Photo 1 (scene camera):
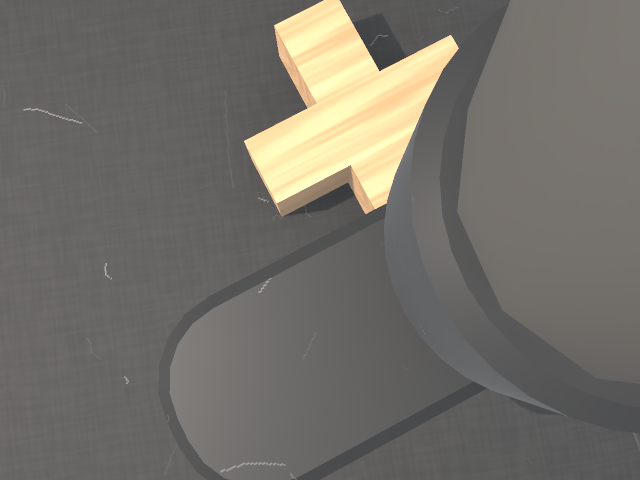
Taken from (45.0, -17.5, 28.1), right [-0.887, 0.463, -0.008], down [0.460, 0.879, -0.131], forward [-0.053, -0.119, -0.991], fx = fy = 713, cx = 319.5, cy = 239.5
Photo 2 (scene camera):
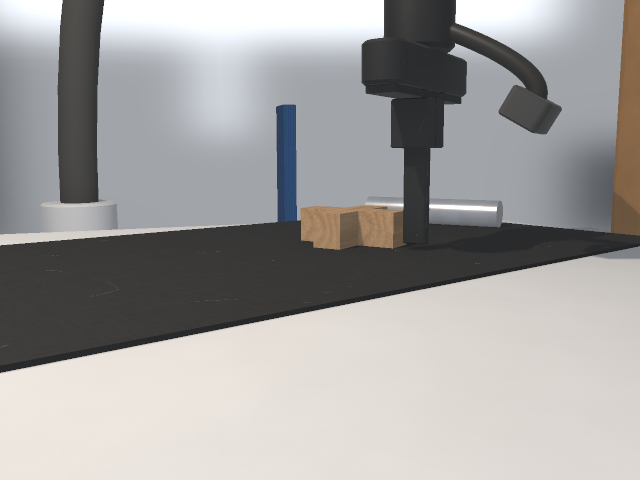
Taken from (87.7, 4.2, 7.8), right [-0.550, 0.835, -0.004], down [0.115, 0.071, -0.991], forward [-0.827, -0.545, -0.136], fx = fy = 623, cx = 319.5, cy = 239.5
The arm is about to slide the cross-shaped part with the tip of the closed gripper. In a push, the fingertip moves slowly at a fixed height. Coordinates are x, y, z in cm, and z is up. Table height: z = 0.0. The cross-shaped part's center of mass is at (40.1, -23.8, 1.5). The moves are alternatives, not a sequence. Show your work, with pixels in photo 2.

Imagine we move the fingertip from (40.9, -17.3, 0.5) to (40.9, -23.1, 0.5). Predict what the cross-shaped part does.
Center of mass: (352, 225)
Path: (415, 243) to (354, 238)
Looking along the push, its line passes 0.8 cm left of the center of mass.
Pushing on the left turns it clockwise.
Answer: It slides, and turns clockwise by about 10° (seen from above).

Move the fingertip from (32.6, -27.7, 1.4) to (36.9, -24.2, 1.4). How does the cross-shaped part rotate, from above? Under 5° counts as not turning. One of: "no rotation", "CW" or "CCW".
Center of mass: (352, 225)
Path: (356, 217) to (365, 223)
Looking along the push, its line passes 1.7 cm left of the center of mass.
Pushing on the left turns it clockwise.
Answer: CW

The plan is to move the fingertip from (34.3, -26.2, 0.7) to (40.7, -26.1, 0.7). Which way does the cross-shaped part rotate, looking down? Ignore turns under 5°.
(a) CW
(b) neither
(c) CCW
Center of mass: (352, 225)
Path: (361, 226) to (326, 233)
Looking along the push, its line passes 2.3 cm right of the center of mass.
Pushing on the right turns it counterclockwise.
Answer: c

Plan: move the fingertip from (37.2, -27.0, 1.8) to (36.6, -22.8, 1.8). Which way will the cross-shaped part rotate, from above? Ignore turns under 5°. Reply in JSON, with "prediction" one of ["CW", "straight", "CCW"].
Center of mass: (352, 225)
Path: (338, 217) to (380, 219)
Looking along the push, its line passes 3.4 cm left of the center of mass.
Pushing on the left turns it clockwise.
Answer: {"prediction": "CW"}

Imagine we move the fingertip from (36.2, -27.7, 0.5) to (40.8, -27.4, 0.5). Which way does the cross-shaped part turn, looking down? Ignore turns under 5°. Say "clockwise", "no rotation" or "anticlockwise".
Center of mass: (352, 225)
Path: (337, 229) to (314, 234)
Looking along the push, its line passes 3.7 cm right of the center of mass.
Pushing on the right turns it counterclockwise.
Answer: anticlockwise

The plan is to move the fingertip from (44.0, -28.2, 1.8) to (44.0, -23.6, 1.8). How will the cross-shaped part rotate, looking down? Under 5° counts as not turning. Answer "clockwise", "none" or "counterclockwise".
Center of mass: (352, 225)
Path: (286, 223) to (330, 226)
Looking along the push, its line passes 3.9 cm right of the center of mass.
Pushing on the right turns it counterclockwise.
Answer: counterclockwise

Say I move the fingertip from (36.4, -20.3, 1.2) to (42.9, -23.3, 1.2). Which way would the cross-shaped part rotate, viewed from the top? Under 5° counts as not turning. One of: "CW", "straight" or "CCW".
Center of mass: (352, 225)
Path: (406, 227) to (340, 233)
Looking along the push, its line passes 1.6 cm left of the center of mass.
Pushing on the left turns it clockwise.
Answer: CW

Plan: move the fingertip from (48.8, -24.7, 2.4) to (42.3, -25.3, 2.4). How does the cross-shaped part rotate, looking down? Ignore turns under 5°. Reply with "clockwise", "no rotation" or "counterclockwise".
Center of mass: (352, 225)
Path: (285, 224) to (324, 216)
Looking along the push, its line passes 1.8 cm left of the center of mass.
Pushing on the left turns it clockwise.
Answer: clockwise
